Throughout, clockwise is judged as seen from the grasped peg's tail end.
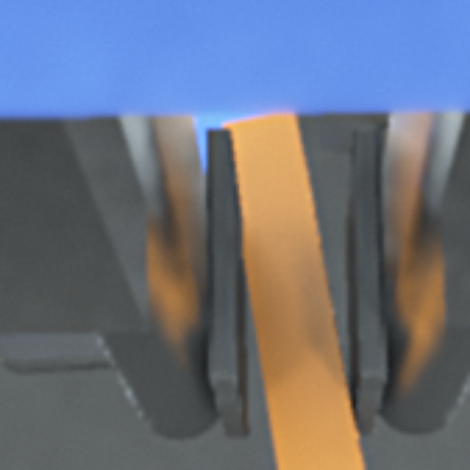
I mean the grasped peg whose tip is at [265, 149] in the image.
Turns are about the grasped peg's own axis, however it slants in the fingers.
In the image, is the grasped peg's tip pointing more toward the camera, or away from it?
away

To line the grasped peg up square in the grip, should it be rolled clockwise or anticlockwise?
clockwise
